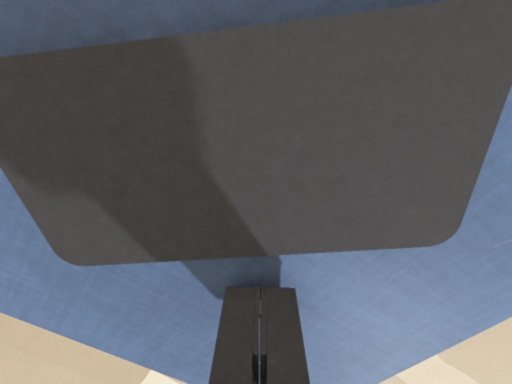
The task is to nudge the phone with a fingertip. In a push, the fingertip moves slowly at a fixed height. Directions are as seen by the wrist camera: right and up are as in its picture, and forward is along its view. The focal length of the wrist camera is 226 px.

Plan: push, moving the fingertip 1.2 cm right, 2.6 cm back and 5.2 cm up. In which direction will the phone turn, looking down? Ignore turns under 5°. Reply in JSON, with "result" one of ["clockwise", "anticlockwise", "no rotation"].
{"result": "anticlockwise"}

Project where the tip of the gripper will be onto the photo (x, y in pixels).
[300, 178]

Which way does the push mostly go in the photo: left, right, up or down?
up
